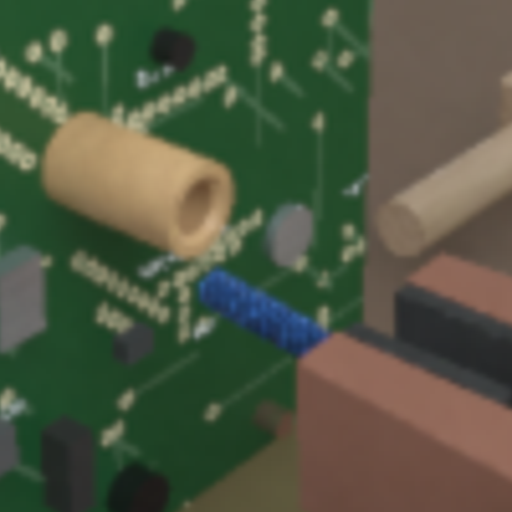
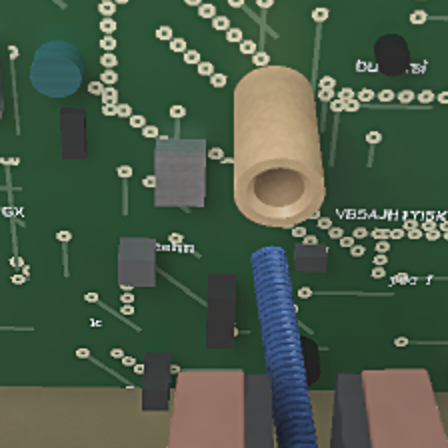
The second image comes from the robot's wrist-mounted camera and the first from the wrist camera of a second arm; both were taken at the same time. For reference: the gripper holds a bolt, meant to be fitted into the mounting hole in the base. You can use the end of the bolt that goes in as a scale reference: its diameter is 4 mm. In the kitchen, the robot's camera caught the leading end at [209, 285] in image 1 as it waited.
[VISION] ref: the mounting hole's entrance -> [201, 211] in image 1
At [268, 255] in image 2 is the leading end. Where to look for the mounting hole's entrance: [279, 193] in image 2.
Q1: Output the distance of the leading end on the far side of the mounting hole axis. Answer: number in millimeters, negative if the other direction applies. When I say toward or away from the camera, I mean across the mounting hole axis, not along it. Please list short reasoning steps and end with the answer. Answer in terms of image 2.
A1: Image 2: leading end at [268, 255], mounting hole at [279, 193]
Image 1: leading end at [209, 285], mounting hole at [201, 211]
Let g be the gap along the axis, d the offset away from image 2's camera, and s the offset to the right in image 2
s ≈ -1.5 mm
In image 2 it looks 6.6 mm out along the axis: 0.67 g + 0.74 d + 0.01 s = 6.6
In image 1 it looks 6.5 mm across the axis (down is positive): 0.73 d - 0.68 s = 6.5
Solving: g = 1.6 mm, d = 7.5 mm
Answer: 7.5
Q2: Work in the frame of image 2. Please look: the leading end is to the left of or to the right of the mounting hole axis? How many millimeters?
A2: Left, 1.5 mm
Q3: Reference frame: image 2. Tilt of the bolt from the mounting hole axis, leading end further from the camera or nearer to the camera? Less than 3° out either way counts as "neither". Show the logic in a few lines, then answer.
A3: If it were straight, the bolt would be seen about 46° from end-on
It's seen about 58° from end-on
Its back end leans 58 - 46 = 12° further from the camera, so its leading end points nearer to the camera
Answer: Nearer
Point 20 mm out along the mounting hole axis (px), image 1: [363, 279]
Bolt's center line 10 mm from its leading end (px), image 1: [292, 332]
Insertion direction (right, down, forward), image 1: [-0.78, -0.29, 0.55]
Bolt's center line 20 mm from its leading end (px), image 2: [296, 436]
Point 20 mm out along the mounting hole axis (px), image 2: [288, 344]
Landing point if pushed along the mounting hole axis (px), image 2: [268, 244]
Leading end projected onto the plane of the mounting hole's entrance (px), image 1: [196, 280]
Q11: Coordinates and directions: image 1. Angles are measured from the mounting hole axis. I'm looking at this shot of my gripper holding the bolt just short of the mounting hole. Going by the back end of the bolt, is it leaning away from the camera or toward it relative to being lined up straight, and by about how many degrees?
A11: Away from the camera, 12°
